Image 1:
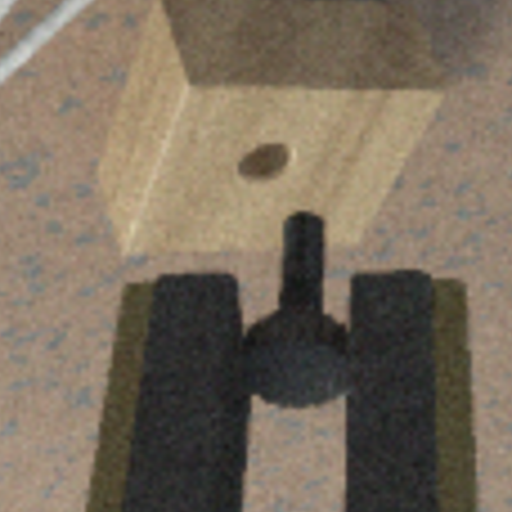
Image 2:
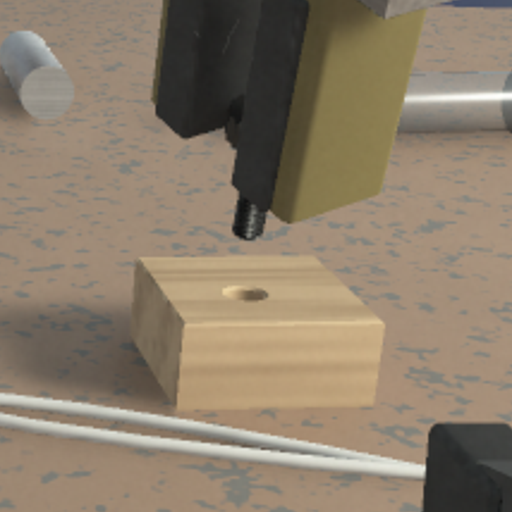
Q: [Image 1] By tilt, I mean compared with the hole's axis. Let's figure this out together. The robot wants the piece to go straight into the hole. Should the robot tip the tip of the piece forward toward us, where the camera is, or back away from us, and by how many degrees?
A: Forward toward us, 14 degrees.

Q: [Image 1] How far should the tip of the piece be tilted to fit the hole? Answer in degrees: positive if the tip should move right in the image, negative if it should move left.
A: -16°

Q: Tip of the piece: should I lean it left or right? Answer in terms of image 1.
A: Left.

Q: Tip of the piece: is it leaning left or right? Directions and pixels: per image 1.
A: Right.

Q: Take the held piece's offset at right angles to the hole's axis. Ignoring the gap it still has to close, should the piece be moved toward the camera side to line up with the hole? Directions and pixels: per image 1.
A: Yes

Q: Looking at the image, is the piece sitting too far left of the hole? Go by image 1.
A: No

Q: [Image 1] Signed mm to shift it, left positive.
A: 2 mm

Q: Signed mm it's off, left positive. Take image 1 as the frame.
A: -2 mm
